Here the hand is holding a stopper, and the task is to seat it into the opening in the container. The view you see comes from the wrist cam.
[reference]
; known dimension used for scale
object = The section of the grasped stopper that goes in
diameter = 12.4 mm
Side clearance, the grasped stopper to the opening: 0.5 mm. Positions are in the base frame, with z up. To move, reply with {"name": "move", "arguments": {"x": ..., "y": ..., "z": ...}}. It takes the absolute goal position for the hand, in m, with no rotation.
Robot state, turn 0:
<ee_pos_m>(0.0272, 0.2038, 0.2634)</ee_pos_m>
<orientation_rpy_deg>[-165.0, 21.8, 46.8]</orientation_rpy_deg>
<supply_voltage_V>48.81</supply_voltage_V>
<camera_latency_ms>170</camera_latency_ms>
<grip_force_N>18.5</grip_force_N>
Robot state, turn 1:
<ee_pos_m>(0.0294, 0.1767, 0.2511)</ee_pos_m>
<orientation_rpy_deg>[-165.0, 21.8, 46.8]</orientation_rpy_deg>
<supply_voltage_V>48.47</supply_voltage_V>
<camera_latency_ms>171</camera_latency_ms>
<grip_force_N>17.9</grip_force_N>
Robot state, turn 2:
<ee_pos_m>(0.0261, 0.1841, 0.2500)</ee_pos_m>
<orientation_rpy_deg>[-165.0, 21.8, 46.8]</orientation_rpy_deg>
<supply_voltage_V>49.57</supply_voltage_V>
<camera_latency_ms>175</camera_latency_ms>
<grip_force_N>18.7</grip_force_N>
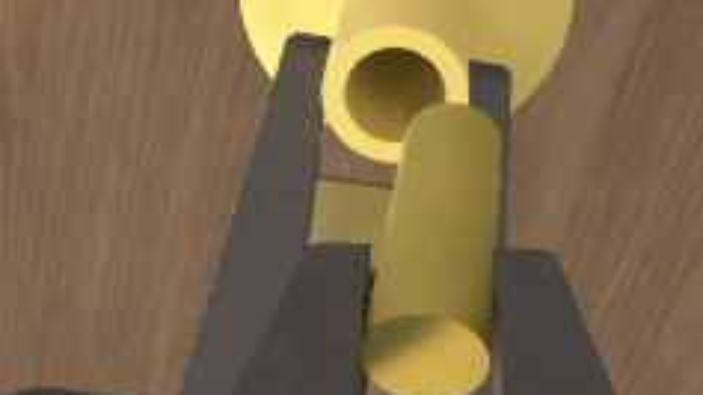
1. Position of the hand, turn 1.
(0.0294, 0.1767, 0.2511)
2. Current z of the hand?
0.2500
